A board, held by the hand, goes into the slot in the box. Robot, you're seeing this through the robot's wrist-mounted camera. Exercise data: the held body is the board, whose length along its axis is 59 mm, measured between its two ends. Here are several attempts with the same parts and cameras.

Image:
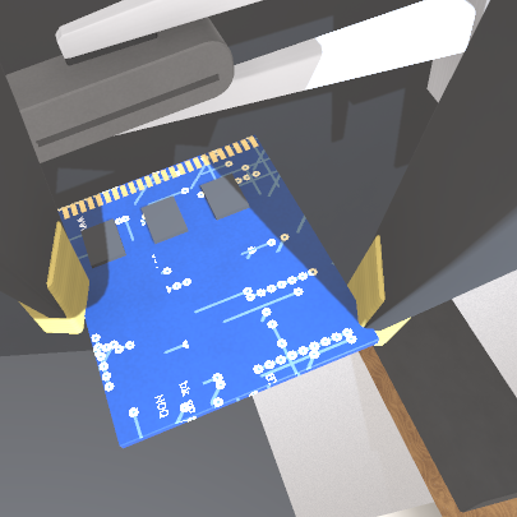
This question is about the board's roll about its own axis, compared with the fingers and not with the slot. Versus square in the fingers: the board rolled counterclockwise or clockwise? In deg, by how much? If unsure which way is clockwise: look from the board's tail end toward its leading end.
11° counterclockwise
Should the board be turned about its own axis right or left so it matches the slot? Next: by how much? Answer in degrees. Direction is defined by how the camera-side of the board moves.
0°
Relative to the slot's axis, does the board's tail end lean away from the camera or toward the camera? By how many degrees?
0°
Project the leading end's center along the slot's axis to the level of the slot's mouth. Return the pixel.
(129, 110)

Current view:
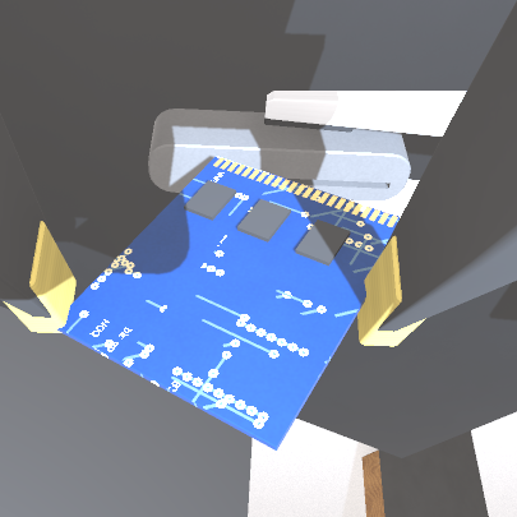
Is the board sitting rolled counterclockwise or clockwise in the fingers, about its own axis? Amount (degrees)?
7° counterclockwise
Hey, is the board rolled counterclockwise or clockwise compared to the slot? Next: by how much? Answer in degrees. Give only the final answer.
6° counterclockwise
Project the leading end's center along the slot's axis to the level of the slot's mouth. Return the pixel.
(301, 136)

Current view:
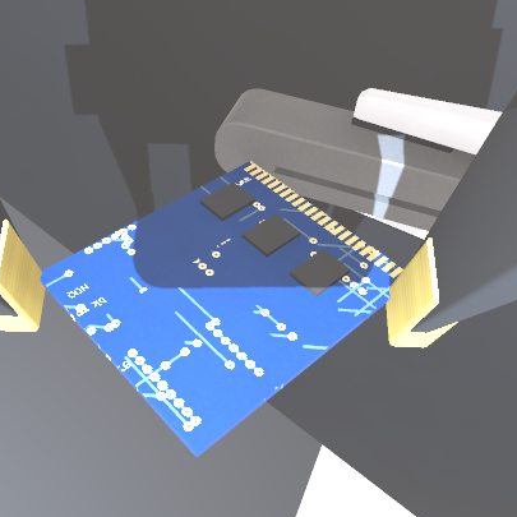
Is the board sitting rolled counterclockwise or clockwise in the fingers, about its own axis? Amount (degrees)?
1° clockwise
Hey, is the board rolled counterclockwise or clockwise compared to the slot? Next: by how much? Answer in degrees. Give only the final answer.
0°
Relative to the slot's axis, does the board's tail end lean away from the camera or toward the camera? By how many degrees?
0°
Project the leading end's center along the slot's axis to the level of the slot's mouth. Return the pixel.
(337, 185)

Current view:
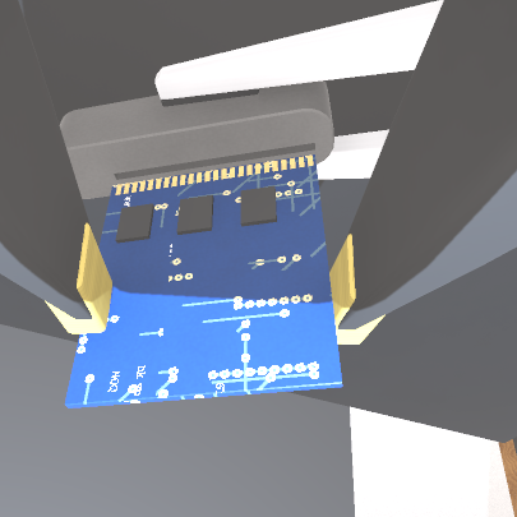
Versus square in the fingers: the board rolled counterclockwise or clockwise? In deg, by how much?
14° counterclockwise
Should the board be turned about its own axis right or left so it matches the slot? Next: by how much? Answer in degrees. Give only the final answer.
0°
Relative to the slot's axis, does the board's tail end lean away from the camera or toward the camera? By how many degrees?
0°
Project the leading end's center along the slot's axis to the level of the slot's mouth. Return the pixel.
(211, 162)

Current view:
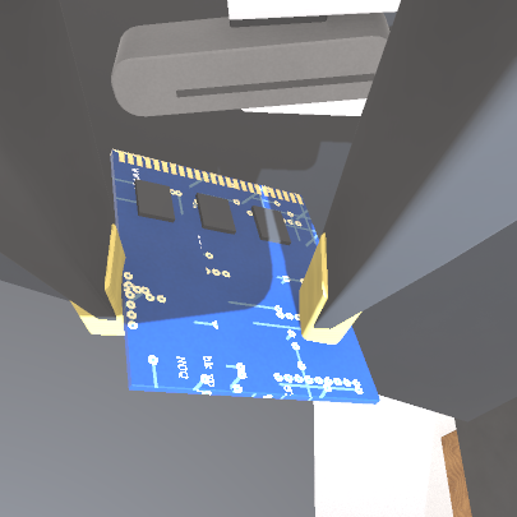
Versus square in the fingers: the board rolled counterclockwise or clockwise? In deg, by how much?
22° clockwise
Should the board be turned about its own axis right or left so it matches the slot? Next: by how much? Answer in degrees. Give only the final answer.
31° left
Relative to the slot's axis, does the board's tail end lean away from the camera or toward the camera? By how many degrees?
1° toward
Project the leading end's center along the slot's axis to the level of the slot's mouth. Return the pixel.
(216, 115)

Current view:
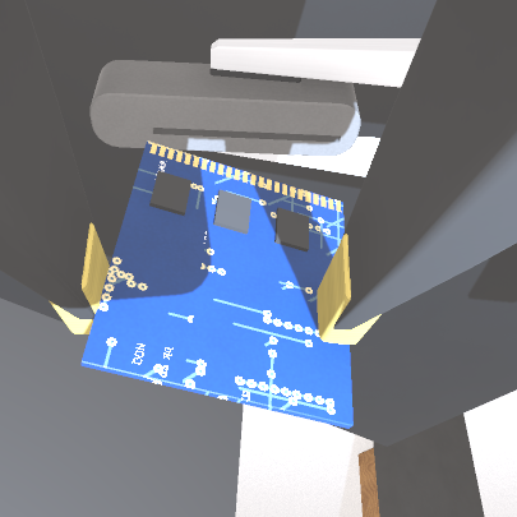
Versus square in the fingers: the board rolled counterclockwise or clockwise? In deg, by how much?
15° clockwise
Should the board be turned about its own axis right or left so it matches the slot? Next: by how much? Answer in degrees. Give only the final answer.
15° left
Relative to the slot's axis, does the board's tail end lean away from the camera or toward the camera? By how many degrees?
0°
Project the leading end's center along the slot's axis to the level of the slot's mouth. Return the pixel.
(247, 124)

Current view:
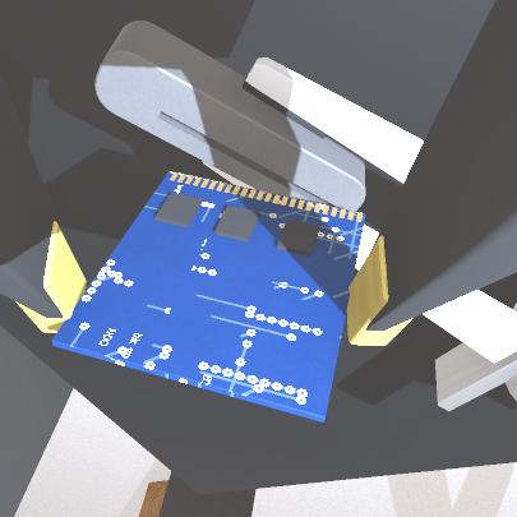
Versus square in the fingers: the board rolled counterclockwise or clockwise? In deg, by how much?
1° clockwise
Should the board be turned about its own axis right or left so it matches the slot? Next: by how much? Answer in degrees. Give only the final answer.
25° right
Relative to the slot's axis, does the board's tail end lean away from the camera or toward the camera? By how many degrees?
4° toward
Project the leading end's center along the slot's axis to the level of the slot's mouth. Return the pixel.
(266, 183)

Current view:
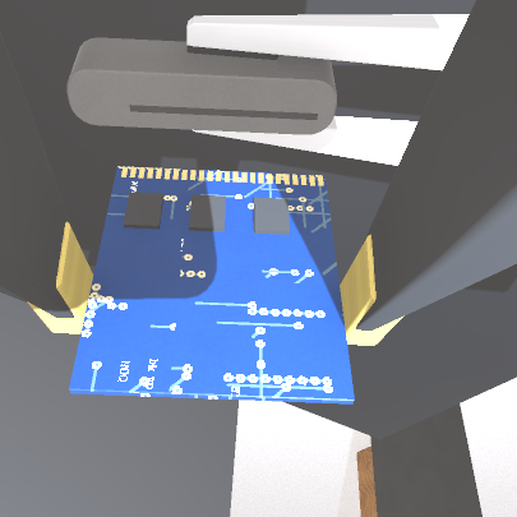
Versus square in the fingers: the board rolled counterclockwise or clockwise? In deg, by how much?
0°
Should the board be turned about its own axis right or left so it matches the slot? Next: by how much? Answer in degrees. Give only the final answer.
0°
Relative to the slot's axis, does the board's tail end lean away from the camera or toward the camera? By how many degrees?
0°
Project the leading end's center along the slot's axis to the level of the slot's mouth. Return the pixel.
(223, 112)
